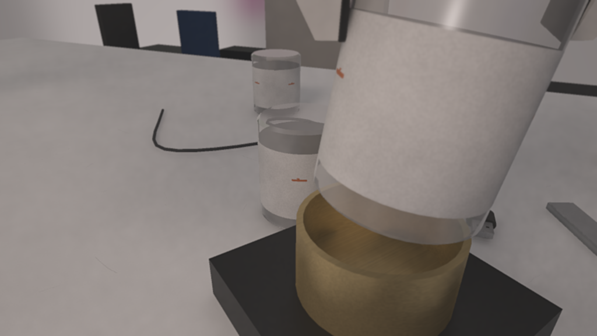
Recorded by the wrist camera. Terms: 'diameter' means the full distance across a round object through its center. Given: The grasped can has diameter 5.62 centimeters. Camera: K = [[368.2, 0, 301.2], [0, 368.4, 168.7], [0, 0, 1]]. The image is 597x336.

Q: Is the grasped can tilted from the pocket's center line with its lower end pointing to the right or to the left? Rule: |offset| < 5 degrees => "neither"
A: left
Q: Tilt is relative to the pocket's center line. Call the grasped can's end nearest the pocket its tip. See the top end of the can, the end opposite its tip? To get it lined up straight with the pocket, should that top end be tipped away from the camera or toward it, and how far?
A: Toward the camera, 4 degrees.
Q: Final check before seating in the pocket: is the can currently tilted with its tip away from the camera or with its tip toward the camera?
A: It is tilted with its tip 4° toward the camera.
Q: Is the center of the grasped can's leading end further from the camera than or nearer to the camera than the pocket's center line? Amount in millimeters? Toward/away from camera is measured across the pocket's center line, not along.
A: nearer, 15.4 mm
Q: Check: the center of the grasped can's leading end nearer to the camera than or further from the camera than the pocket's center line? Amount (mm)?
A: nearer, 15.4 mm
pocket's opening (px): (380, 219)
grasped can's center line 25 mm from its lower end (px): (416, 126)
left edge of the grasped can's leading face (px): (320, 174)
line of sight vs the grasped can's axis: 64 degrees
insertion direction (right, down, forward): [-0.01, 0.89, 0.45]
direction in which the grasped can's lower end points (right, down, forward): [-0.17, 0.89, 0.43]
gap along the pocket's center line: 20.7 mm
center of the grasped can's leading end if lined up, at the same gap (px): (386, 174)
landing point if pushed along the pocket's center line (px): (386, 244)
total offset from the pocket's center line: 15.8 mm
